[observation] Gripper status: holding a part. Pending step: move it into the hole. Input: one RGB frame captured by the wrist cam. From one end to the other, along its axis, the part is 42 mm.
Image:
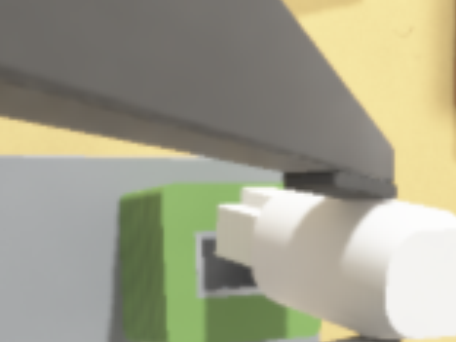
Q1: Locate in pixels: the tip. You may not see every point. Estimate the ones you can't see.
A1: [255, 229]
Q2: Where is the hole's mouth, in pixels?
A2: [244, 262]
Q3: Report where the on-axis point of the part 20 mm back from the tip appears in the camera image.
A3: [333, 251]
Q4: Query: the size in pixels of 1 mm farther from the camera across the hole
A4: 6.9
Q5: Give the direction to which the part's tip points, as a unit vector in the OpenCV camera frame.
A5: [-0.63, -0.14, 0.76]
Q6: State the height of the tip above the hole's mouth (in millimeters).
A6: 2
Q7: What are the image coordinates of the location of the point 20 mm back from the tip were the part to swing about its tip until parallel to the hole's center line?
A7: [323, 221]
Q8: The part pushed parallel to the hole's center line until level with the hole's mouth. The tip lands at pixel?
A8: [248, 229]
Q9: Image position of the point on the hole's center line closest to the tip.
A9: [251, 262]
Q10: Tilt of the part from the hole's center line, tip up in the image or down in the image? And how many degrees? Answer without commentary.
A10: 11° up
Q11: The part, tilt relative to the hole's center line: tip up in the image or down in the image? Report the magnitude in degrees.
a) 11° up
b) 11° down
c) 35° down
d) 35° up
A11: a
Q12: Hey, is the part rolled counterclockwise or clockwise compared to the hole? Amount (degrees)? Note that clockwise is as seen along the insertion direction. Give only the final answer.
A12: 1° clockwise
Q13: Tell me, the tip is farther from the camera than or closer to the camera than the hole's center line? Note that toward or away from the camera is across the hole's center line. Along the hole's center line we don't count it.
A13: Farther
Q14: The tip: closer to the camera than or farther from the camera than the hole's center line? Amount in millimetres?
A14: 1 mm farther
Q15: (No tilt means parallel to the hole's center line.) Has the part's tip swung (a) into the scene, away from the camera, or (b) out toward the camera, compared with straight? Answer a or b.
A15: b
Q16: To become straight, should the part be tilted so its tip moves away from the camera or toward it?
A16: It should be tilted so its tip moves away from the camera.
